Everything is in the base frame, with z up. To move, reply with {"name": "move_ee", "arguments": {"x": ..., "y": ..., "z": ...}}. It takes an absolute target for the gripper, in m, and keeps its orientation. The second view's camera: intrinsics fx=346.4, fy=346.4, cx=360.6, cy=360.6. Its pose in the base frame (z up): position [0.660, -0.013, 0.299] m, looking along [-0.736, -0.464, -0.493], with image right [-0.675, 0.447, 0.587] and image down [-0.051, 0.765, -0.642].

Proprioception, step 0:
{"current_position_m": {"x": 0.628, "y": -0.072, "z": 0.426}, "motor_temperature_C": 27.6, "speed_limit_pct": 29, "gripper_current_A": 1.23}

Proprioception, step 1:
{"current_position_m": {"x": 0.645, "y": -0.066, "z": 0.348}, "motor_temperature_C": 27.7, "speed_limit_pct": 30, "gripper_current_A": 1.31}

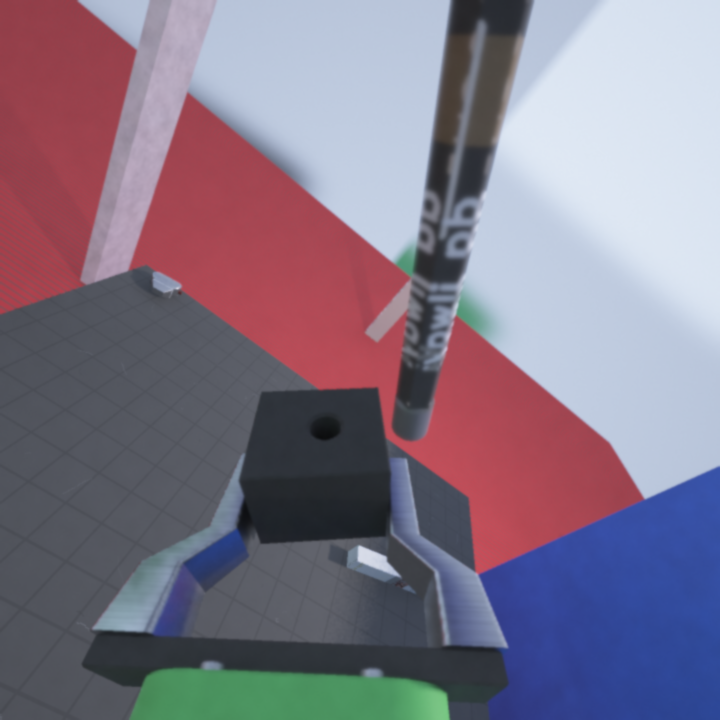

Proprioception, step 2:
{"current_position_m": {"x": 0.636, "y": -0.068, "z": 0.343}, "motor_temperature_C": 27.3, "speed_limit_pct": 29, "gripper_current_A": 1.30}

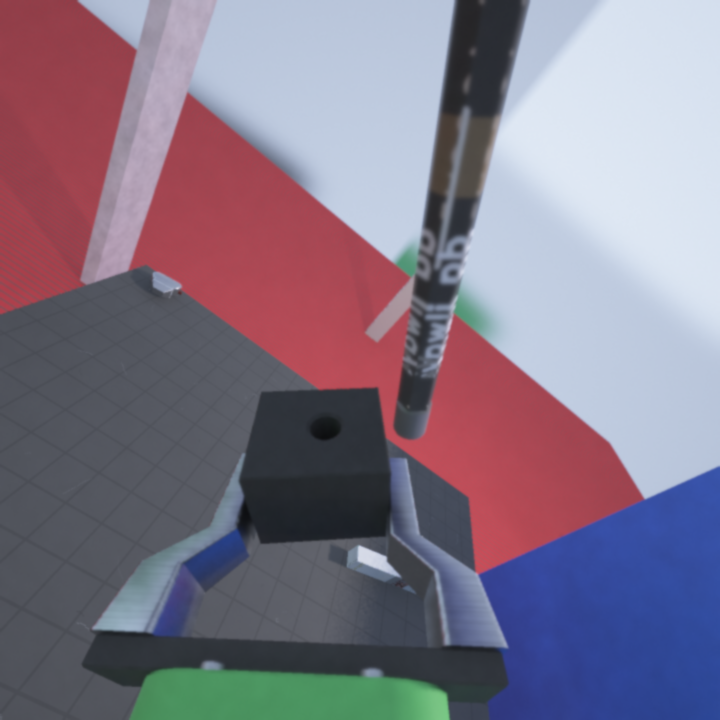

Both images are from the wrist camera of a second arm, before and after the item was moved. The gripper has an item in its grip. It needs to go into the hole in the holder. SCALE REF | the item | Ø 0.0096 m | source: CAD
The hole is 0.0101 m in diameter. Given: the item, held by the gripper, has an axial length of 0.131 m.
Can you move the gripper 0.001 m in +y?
{"name": "move_ee", "arguments": {"x": 0.636, "y": -0.067, "z": 0.343}}

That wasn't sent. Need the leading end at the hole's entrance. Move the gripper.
{"name": "move_ee", "arguments": {"x": 0.649, "y": -0.082, "z": 0.325}}

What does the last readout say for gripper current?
1.30 A
